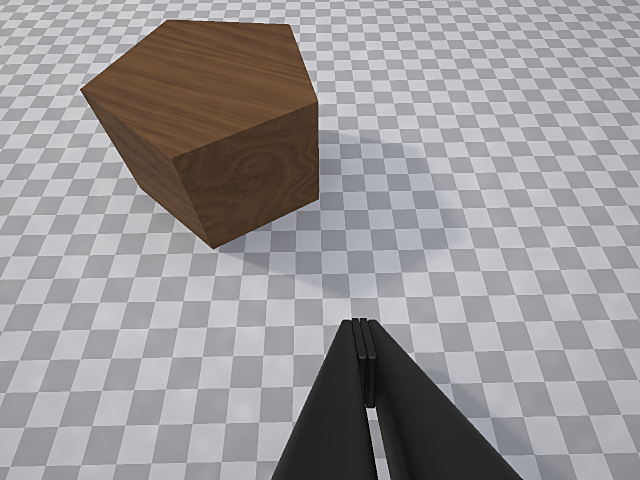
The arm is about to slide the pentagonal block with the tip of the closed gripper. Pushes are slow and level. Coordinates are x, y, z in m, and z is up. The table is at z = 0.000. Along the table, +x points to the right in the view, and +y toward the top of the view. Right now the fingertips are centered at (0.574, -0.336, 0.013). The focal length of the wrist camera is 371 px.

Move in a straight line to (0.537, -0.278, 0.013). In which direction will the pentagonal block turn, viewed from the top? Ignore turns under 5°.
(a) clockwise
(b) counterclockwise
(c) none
c

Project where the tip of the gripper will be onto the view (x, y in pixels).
(244, 176)

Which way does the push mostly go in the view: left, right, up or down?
up
